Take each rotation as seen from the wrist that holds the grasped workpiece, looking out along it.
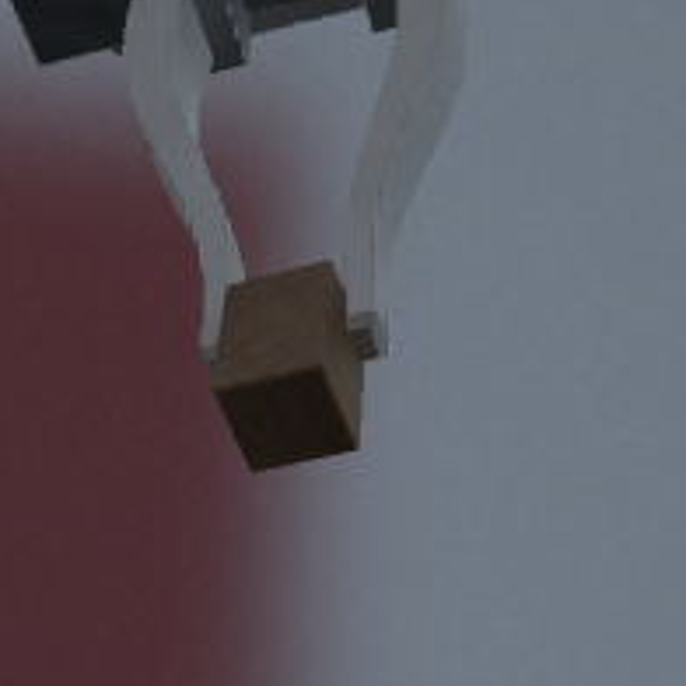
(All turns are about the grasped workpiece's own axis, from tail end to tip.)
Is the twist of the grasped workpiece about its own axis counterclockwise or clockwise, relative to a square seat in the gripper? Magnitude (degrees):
clockwise, 4°
